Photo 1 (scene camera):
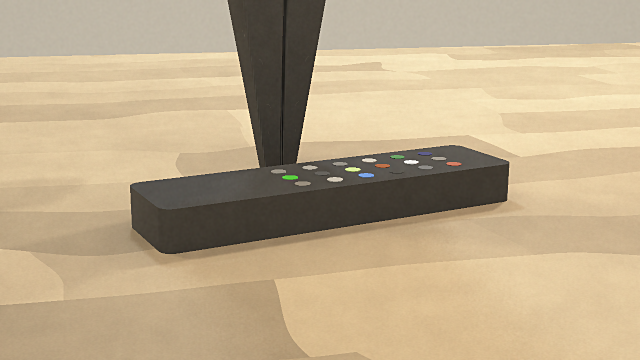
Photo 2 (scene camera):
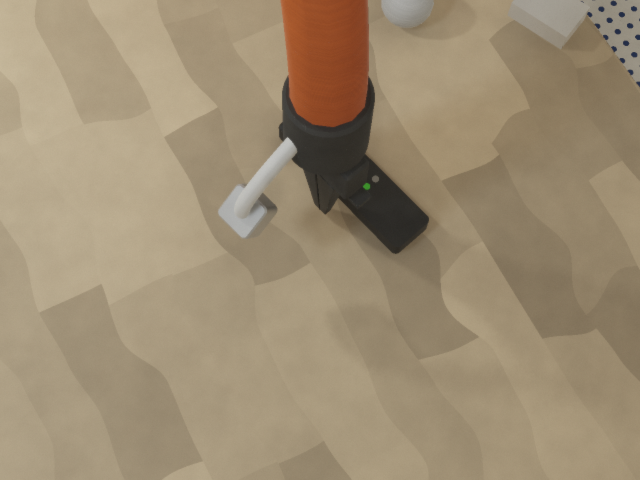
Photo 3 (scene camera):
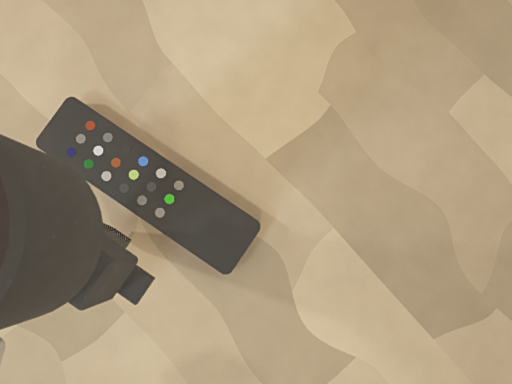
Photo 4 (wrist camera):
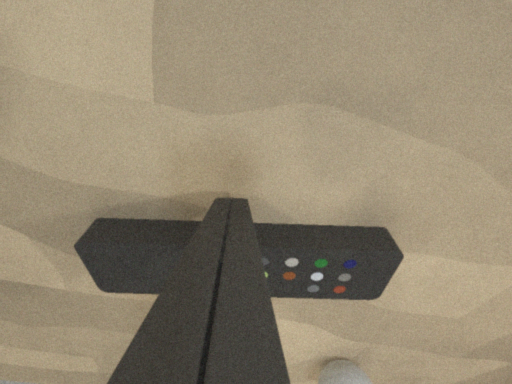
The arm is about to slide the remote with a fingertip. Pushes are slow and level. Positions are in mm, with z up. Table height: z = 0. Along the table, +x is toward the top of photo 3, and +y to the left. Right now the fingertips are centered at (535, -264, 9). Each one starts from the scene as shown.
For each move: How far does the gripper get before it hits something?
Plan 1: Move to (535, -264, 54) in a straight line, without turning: All the way
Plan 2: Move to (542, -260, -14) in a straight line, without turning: About 10 mm
